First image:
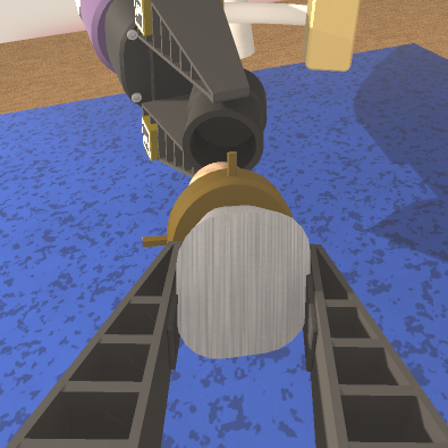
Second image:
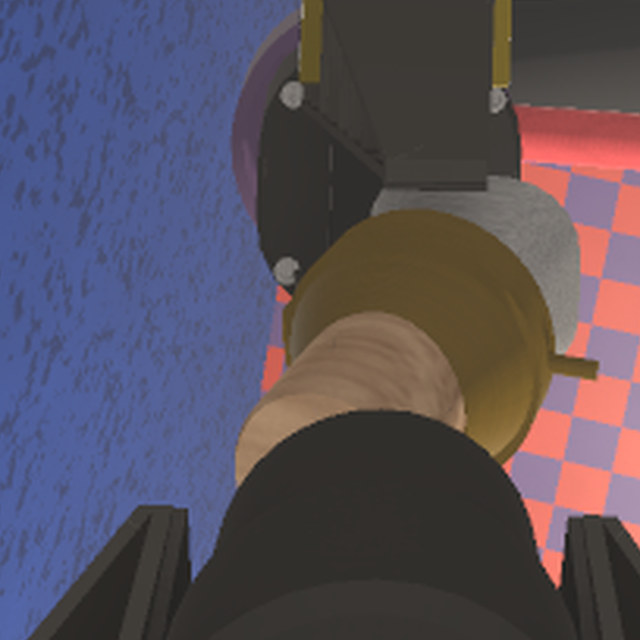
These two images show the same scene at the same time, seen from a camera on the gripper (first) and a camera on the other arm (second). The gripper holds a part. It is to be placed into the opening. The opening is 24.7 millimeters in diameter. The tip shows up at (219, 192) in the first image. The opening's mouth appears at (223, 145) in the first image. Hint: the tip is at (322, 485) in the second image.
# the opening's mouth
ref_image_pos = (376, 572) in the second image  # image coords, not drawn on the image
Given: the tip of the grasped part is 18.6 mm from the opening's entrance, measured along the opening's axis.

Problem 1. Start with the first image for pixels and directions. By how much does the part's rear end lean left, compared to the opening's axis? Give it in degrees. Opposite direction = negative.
-8
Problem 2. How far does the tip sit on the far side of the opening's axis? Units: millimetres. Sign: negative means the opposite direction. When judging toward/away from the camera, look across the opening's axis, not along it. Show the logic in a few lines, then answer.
The first image: tip at (219, 192), opening at (223, 145)
The second image: tip at (322, 485), opening at (376, 572)
Let g be the gap along the axis, d the offset away from the first image's camera, and s the offset to the right in the first image
s ≈ 0.6 mm
In the first image it looks 15.5 mm out along the axis: 0.57 g + 0.82 d = 15.5
In the second image it looks -6.1 mm across the axis (right is positive): -1.0 d - 0.09 s = -6.1
Solving: g = 18.5 mm, d = 6.0 mm
Final answer: 6.0
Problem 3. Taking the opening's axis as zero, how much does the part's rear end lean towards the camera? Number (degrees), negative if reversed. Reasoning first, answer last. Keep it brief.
If it were straight, the part would be seen about 40° from end-on
It's seen about 21° from end-on
Its rear end leans 40 - 21 = 19° towards the camera, so its tip points away from the camera
Final answer: 19
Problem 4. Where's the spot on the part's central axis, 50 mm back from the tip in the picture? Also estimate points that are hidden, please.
(241, 270)
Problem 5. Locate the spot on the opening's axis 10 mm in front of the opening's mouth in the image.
(221, 162)
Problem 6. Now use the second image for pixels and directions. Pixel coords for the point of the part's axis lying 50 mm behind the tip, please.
(459, 288)
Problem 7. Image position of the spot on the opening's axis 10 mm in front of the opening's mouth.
(378, 523)
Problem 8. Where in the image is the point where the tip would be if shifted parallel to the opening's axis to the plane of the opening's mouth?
(310, 570)
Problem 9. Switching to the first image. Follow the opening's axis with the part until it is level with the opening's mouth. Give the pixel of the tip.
(223, 159)
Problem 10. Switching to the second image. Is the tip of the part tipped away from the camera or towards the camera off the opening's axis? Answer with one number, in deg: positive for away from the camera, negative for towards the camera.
11
